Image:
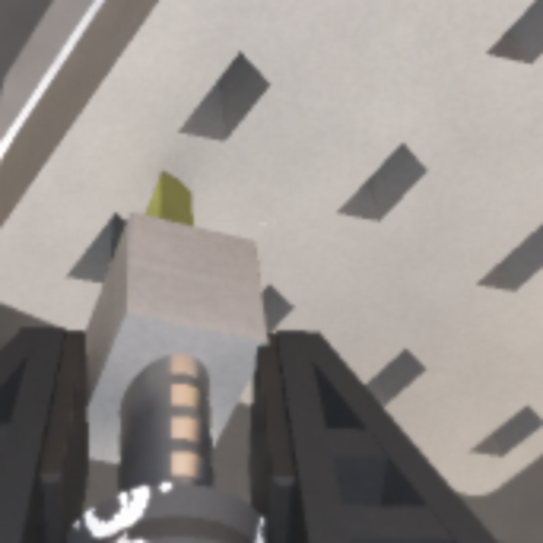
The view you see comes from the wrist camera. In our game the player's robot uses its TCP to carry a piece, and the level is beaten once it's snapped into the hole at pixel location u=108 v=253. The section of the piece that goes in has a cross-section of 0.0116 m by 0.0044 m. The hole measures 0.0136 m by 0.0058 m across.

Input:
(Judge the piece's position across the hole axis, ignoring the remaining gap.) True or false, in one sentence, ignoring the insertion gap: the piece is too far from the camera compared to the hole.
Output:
False, it is not too far from the camera.

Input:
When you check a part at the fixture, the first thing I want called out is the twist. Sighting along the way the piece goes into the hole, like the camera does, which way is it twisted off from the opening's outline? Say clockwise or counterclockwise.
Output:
counterclockwise

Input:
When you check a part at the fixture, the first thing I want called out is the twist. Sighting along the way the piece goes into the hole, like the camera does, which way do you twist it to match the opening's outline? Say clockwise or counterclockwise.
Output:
clockwise

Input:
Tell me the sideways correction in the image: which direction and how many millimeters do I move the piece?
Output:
Left, 7 mm
